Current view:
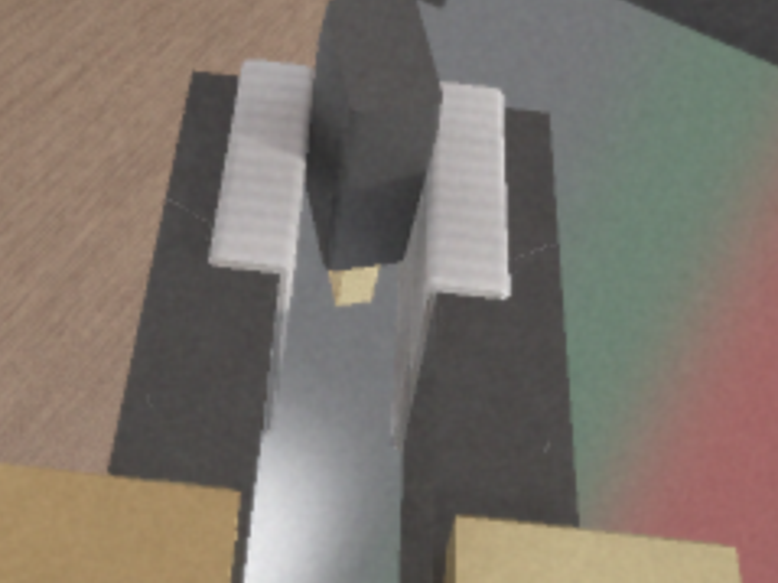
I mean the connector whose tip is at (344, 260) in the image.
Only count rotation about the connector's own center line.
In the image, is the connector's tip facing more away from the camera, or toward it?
away

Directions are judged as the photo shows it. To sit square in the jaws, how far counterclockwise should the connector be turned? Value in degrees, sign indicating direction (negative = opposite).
-16

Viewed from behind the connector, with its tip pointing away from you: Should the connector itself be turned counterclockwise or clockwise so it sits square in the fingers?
clockwise
